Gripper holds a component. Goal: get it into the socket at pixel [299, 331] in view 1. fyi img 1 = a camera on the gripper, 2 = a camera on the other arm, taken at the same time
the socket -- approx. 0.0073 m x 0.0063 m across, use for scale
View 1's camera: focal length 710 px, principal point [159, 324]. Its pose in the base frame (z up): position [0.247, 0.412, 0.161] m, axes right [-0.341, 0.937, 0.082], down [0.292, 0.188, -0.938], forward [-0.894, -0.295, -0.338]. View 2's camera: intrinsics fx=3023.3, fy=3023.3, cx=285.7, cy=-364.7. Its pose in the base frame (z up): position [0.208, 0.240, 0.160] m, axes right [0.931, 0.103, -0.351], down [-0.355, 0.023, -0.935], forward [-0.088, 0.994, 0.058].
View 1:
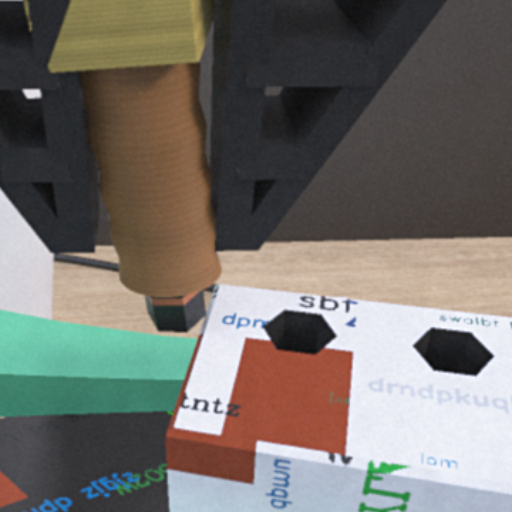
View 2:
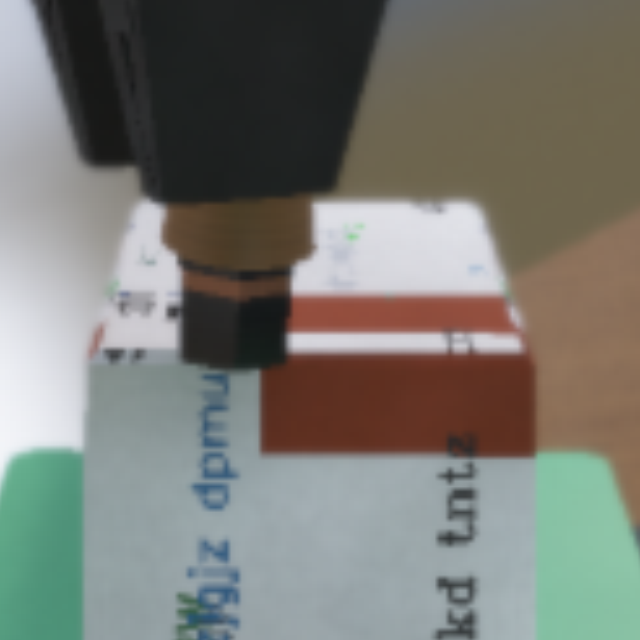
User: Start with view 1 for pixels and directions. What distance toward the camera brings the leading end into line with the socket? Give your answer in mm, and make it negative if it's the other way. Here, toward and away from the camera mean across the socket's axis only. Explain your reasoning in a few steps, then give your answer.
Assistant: View 1: leading end at [177, 315], socket at [299, 331]
View 2: leading end at [231, 355], socket at [226, 312]
Let g be the gap along the axis, d the offset away from view 1's camera, and s the offset to the right in view 1
s ≈ -12.6 mm
In view 1 it looks 0.3 mm out along the axis: 0.77 g + 0.64 d + 0.07 s = 0.3
In view 2 it looks 0.2 mm across the axis (right is positive): -0.99 d - 0.13 s = 0.2
Solving: g = 0.3 mm, d = 1.5 mm
Final answer: 1.5

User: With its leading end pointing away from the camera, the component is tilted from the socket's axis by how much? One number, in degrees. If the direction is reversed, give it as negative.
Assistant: 2

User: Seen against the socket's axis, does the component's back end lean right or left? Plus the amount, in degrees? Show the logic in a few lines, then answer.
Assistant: Leading end at [177, 315]
30 mm back along its center line: [129, 25]
If it were straight, that would be at [165, 17]
The difference has a component of 35.1 px left
At about 12.71 px/mm, that's 35.1 / 12.71 = 2.8 mm
Its back end leans asin(2.8 / 30) = 5° that way, so its leading end points right
Final answer: Left, 5 deg

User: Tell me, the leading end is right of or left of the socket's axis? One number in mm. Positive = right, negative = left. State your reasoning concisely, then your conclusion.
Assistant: Leading end at [177, 315], socket at [299, 331]
Gap along the axis ≈ 0.4 mm
Pushed straight in, it lands at [177, 318]
Its miss has a component of 122.5 px left
Scale that way ≈ 9.68 px/mm
Offset = 122.5 / 9.68 = 12.7 mm
Final answer: -12.7
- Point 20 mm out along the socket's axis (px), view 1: [318, 149]
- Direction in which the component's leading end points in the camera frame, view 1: [0.14, 0.75, 0.65]
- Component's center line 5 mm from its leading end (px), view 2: [237, 257]
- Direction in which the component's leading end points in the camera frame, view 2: [-0.06, 1.00, 0.06]
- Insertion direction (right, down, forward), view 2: [-0.01, 1.00, -0.02]
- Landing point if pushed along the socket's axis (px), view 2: [231, 363]

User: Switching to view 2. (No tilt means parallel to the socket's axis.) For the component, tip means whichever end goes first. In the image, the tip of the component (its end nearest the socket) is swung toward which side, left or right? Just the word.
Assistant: left

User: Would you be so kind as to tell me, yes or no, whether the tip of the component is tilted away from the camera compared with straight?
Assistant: Yes

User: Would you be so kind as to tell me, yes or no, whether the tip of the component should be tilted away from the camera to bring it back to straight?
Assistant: No
